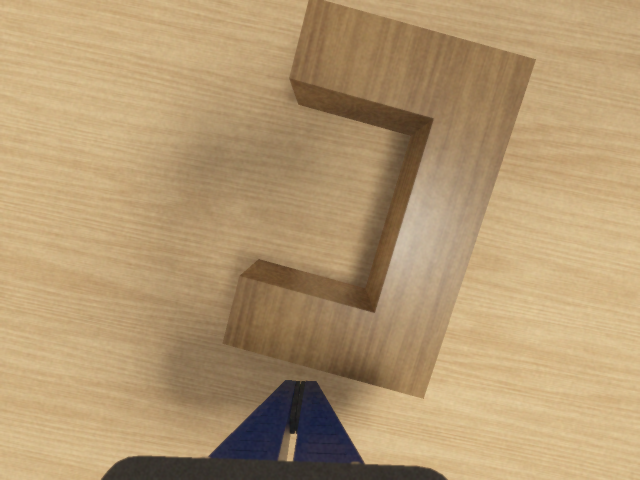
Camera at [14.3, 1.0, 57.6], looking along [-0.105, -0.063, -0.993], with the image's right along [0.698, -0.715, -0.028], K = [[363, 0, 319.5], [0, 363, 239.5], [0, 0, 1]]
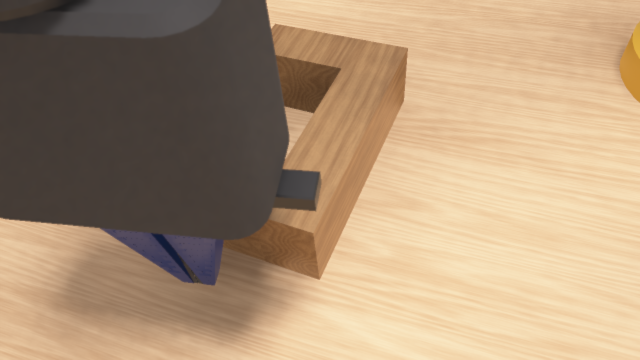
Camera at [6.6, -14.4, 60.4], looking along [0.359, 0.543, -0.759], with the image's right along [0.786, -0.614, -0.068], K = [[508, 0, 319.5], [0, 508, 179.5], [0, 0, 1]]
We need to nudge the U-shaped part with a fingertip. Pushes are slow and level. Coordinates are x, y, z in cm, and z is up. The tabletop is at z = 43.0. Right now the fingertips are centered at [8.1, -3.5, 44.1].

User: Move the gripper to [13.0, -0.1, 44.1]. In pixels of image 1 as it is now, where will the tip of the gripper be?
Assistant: [324, 241]

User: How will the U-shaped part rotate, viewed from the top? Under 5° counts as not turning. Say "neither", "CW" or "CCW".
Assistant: CW
